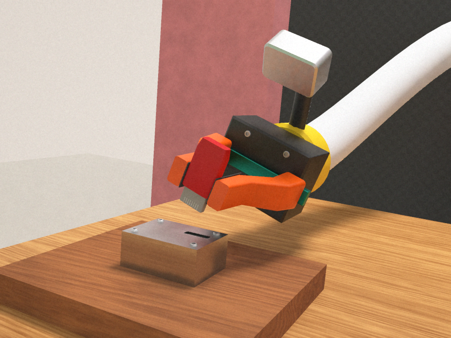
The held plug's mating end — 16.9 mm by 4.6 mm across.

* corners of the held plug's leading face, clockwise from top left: [178, 199], [183, 198], [204, 211], [200, 213]
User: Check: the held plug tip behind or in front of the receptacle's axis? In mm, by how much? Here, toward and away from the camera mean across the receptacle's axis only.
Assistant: 2.1 mm behind
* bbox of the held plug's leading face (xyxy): [178, 198, 204, 213]
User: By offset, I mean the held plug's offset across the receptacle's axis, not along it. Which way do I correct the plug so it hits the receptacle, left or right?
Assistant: right
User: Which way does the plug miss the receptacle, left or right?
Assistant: left
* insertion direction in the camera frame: [-0.08, 0.98, 0.17]
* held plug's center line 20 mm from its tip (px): [203, 177]
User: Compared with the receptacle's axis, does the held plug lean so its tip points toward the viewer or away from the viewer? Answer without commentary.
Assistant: away
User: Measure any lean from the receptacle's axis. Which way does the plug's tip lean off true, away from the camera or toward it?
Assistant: Away
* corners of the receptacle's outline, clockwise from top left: [183, 233], [187, 231], [211, 236], [207, 238]
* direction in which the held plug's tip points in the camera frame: [-0.37, 0.88, 0.30]
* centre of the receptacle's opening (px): [197, 235]
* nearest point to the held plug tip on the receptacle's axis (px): [199, 207]
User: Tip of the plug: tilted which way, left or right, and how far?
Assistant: 17° to the left
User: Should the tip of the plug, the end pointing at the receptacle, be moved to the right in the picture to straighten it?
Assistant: Yes
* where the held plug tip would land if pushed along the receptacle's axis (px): [189, 233]
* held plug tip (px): [191, 205]
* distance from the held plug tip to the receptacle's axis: 5.2 mm
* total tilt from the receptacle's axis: 19°
